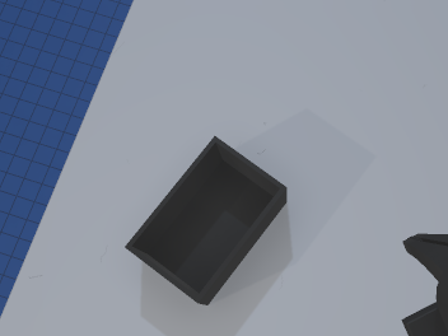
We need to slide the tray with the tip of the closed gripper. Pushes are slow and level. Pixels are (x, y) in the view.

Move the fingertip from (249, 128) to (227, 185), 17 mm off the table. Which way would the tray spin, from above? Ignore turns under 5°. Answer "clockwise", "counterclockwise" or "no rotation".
no rotation
